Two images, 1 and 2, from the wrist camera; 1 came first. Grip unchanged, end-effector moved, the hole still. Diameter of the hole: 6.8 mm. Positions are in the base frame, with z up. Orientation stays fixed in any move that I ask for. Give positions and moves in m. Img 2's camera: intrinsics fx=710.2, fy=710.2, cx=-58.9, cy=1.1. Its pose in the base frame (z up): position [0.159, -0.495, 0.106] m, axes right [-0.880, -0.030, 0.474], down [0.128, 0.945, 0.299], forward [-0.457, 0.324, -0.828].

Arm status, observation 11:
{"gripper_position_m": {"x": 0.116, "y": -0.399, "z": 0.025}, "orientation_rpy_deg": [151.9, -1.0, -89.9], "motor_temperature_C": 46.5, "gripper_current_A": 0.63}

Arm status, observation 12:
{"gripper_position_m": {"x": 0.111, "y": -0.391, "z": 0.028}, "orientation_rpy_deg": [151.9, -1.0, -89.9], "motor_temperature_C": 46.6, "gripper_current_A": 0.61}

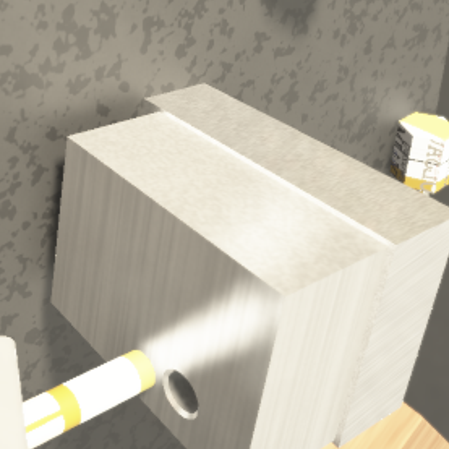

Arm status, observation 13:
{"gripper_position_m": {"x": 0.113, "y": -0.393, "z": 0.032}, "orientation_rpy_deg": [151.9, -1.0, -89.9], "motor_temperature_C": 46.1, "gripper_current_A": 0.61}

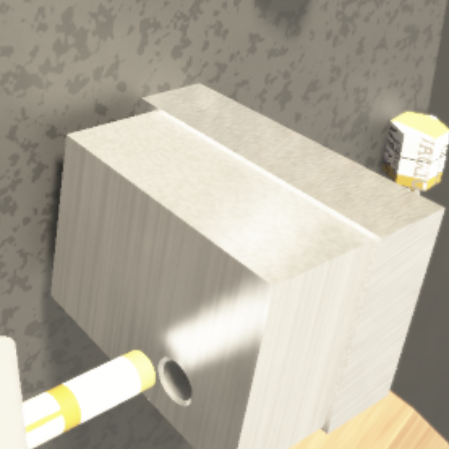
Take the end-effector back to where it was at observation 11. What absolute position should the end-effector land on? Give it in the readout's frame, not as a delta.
{"x": 0.116, "y": -0.399, "z": 0.025}
